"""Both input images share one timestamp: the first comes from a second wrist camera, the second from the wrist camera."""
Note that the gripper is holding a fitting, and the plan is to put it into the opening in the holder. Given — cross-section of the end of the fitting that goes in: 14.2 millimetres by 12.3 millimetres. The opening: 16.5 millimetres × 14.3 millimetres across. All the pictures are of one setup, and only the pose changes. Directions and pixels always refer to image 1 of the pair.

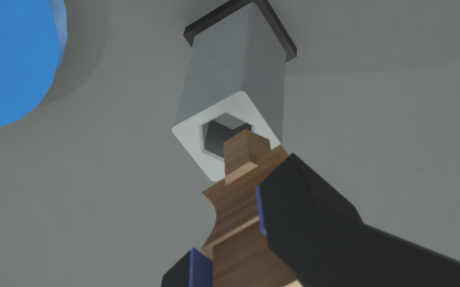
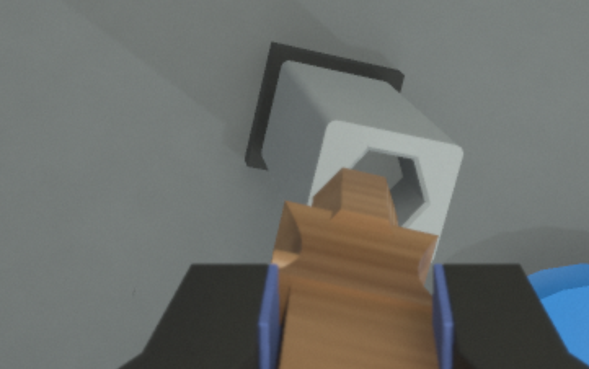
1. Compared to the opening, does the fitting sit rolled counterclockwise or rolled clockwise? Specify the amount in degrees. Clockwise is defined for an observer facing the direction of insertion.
Counterclockwise, 1°

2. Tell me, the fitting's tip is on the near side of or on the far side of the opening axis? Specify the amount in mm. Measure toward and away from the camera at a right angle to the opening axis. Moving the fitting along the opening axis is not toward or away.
Near side, 4.4 mm

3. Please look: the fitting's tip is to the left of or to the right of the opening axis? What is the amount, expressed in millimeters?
Right, 5.9 mm

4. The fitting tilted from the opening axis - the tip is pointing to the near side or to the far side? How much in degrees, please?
Far side, 10°

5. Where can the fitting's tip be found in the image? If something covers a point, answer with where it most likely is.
[246, 152]

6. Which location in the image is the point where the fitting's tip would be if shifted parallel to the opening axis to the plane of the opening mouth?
[249, 128]

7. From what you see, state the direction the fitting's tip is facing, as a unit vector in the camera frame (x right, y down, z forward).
[0.00, -0.56, 0.83]

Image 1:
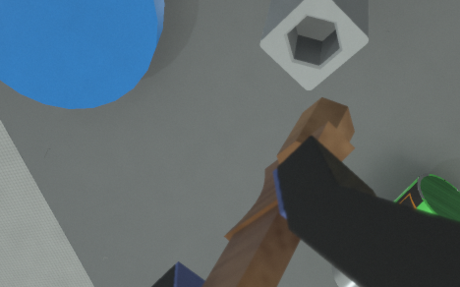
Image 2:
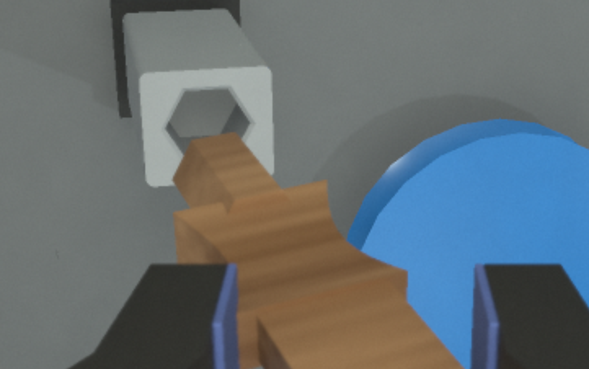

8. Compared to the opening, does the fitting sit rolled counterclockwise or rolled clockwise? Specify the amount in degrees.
Counterclockwise, 3°

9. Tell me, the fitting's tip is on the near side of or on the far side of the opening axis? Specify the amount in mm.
Far side, 0.8 mm

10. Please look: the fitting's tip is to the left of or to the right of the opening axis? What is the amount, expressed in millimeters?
Right, 6.7 mm

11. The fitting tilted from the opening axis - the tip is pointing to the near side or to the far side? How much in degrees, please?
Near side, 2°

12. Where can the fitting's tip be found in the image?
[329, 120]

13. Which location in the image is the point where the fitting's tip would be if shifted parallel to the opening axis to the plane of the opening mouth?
[335, 46]

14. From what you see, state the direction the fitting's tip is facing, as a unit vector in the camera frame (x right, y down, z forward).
[0.41, -0.66, 0.63]

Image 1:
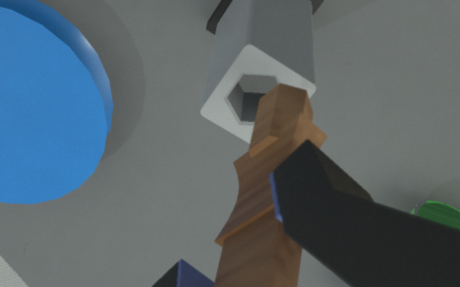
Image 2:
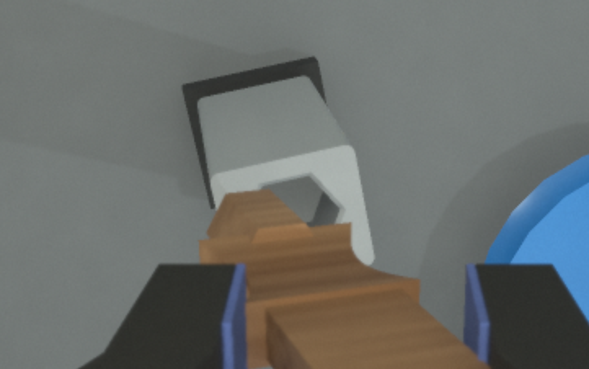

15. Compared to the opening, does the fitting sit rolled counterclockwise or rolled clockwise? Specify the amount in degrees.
Clockwise, 10°

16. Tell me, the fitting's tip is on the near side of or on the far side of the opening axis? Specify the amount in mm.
Near side, 4.4 mm

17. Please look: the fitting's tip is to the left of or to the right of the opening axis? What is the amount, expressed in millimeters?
Right, 7.9 mm

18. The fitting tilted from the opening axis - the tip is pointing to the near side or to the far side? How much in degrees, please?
Near side, 9°

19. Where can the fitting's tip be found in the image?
[286, 104]

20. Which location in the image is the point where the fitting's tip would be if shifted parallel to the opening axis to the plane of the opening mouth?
[287, 86]

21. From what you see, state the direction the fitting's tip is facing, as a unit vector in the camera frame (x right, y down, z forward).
[0.18, -0.76, 0.62]

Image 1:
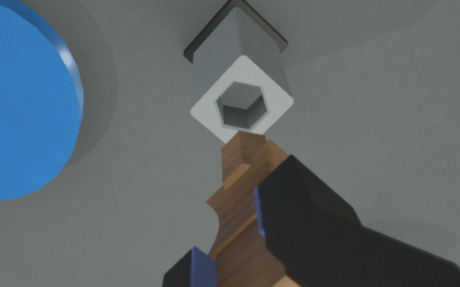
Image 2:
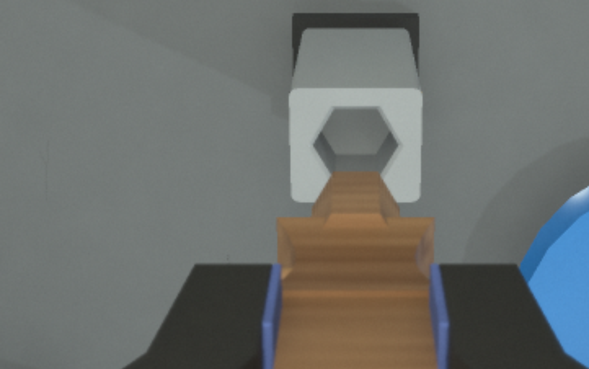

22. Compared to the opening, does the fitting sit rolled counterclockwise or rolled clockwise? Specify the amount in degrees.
0°

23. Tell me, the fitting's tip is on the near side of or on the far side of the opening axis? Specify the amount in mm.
0.0 mm

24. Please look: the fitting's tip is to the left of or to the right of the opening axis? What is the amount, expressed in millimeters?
0.0 mm

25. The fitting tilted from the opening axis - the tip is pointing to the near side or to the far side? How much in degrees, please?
0°

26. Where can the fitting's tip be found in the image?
[246, 152]

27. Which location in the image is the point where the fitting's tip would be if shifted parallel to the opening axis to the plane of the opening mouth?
[241, 106]

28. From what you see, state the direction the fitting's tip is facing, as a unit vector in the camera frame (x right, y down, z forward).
[0.00, -0.56, 0.83]
